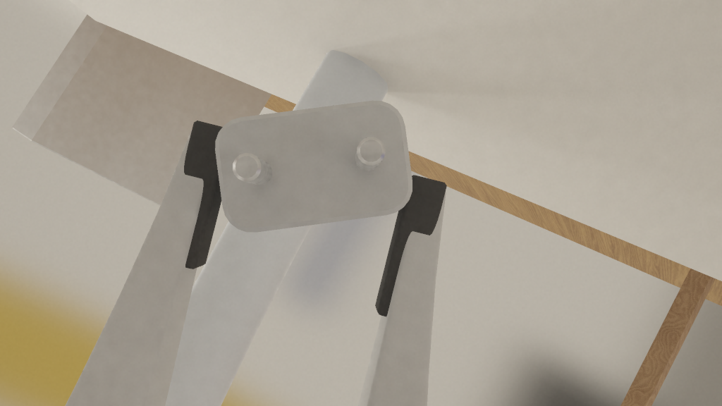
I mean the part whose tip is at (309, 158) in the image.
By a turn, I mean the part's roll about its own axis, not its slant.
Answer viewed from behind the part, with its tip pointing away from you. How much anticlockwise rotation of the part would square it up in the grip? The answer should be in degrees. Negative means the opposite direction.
21

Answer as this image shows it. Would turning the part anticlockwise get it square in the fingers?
No

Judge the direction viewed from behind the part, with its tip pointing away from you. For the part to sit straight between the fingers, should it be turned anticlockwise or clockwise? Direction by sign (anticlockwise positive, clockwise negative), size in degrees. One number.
21
